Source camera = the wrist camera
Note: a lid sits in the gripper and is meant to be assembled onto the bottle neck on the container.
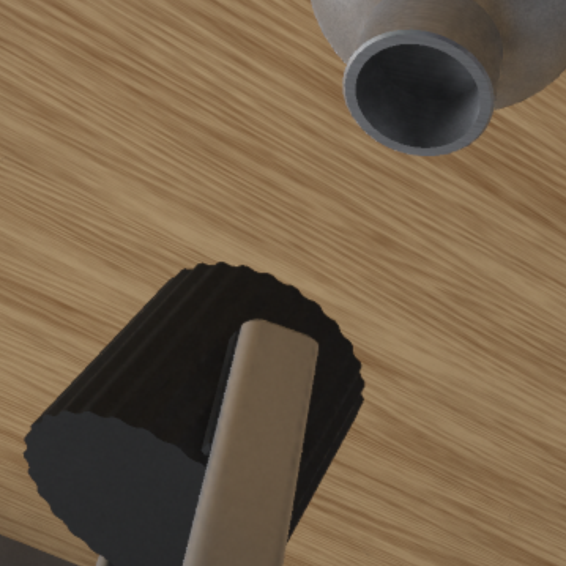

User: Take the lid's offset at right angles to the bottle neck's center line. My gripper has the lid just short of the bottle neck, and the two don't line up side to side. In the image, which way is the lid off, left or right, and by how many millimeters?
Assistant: Left, 10.0 mm
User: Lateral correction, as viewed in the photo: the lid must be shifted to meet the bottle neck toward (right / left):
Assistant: Right
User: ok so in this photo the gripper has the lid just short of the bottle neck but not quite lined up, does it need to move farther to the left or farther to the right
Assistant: farther to the right
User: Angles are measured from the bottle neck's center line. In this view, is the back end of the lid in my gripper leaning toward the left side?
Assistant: Yes
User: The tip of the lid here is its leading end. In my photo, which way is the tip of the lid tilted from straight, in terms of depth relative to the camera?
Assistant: Away from the camera
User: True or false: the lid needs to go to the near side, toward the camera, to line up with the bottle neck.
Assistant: True
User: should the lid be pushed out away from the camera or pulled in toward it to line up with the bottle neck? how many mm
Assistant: pulled in toward the camera, 19.7 mm
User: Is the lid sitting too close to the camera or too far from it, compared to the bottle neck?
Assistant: Too far
